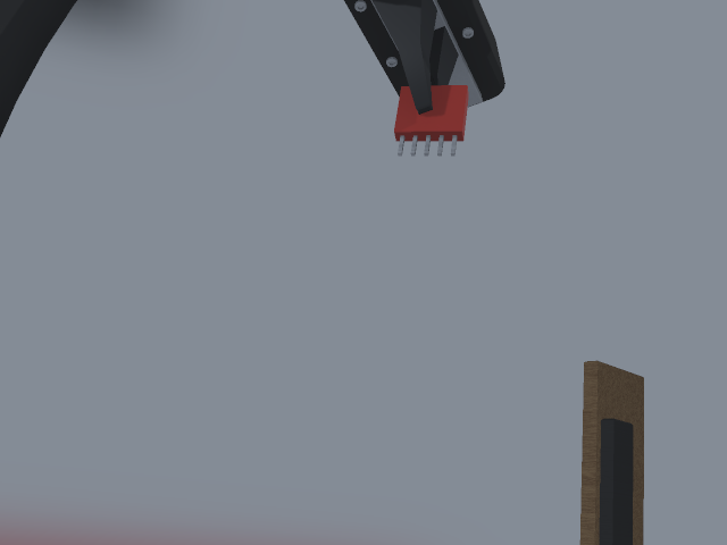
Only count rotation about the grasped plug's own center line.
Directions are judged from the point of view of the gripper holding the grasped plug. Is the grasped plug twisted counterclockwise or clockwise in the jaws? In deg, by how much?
Counterclockwise, 14°
